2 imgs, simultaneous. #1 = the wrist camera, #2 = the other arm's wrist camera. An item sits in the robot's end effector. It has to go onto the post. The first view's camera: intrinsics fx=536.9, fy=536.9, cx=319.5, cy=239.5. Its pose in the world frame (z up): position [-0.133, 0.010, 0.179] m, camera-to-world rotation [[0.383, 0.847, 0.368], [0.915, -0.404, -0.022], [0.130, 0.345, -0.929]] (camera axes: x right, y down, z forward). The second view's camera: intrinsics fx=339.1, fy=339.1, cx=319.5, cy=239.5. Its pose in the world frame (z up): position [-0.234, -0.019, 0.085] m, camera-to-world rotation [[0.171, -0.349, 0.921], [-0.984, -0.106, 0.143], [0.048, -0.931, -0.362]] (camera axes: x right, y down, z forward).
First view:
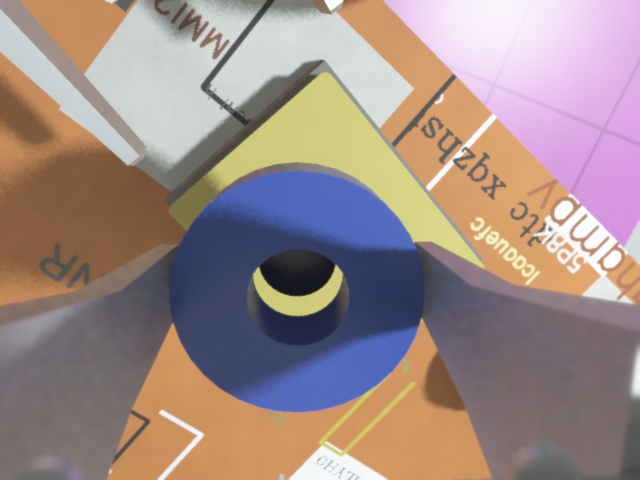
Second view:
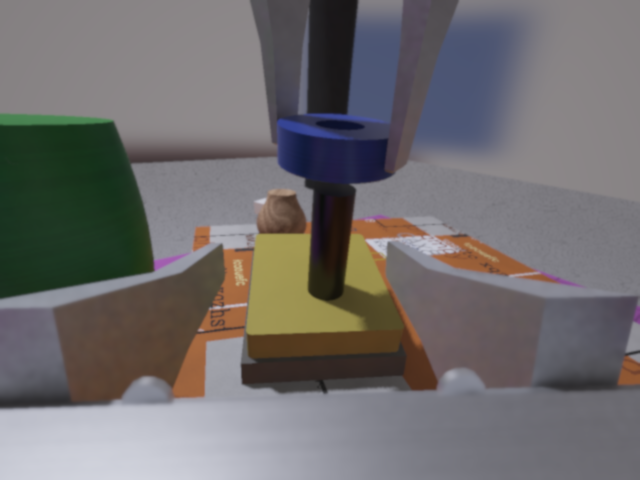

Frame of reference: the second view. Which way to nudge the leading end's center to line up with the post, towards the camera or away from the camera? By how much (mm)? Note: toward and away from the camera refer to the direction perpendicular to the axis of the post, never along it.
0 mm
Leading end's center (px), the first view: [297, 274]
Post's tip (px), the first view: [297, 259]
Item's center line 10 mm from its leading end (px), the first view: [298, 287]
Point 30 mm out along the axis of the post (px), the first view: [296, 300]
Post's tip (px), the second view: [334, 188]
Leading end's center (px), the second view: [336, 163]
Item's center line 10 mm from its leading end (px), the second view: [338, 140]
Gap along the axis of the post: 12 mm
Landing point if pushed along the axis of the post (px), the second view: [334, 188]
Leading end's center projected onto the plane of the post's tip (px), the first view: [298, 260]
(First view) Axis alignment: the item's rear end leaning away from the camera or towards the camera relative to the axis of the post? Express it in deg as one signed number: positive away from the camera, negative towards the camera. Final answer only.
0.0
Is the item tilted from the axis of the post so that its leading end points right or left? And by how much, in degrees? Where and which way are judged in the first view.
0.3° left
